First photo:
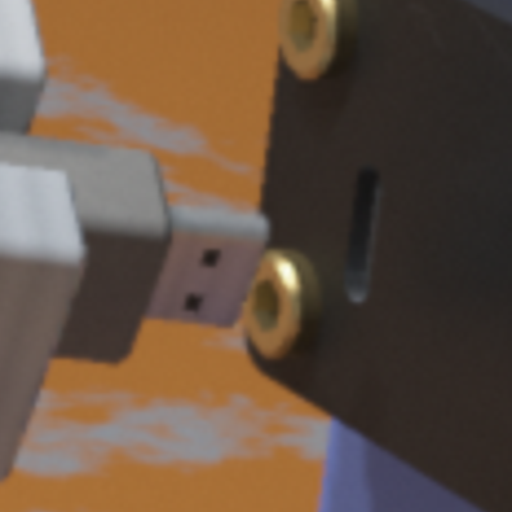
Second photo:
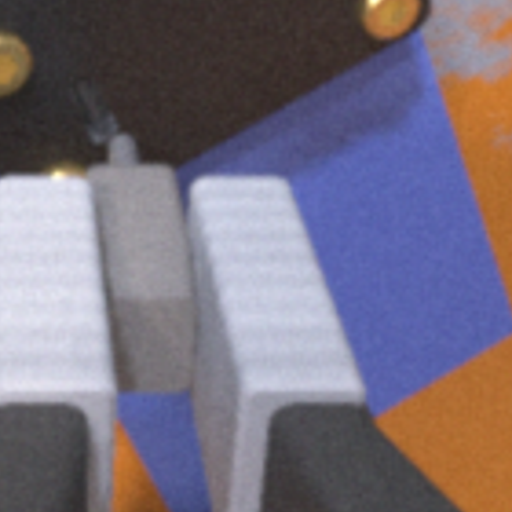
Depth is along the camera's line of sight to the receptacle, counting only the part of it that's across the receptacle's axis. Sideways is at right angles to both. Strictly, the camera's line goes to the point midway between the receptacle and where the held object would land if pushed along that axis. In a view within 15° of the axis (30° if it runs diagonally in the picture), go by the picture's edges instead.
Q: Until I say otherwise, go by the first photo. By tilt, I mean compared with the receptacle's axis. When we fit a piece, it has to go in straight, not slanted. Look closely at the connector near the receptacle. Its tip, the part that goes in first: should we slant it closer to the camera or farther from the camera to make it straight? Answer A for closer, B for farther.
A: B
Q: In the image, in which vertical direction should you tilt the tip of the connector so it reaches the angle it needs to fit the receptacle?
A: Up
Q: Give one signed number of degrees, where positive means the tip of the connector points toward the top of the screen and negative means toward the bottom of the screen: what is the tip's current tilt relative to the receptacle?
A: -10
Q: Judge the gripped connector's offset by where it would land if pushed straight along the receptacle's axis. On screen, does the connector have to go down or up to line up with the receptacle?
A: Up
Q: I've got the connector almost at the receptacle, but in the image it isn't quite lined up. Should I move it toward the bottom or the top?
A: top
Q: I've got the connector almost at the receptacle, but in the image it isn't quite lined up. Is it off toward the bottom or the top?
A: bottom
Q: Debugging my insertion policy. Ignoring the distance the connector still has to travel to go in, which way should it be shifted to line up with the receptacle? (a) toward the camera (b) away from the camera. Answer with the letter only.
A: a
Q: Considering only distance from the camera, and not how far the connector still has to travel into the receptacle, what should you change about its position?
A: Move it closer to the camera
